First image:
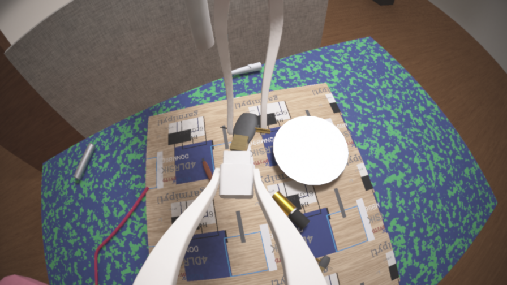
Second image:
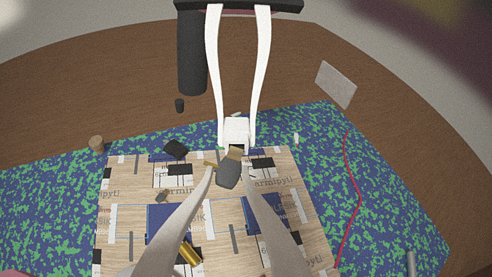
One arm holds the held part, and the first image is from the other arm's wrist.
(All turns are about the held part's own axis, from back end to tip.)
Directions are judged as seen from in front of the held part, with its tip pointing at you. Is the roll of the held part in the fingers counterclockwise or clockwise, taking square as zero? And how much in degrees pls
Counterclockwise, 10°
